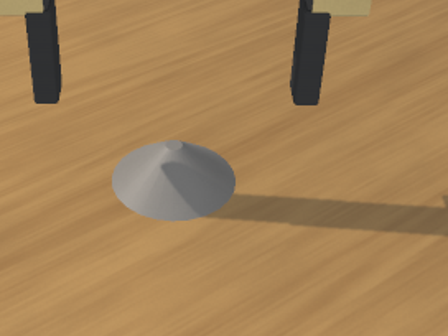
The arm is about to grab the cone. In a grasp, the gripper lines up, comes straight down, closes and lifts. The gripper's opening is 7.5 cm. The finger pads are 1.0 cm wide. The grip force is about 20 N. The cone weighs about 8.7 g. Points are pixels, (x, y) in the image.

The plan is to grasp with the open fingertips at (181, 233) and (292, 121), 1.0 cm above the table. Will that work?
No.
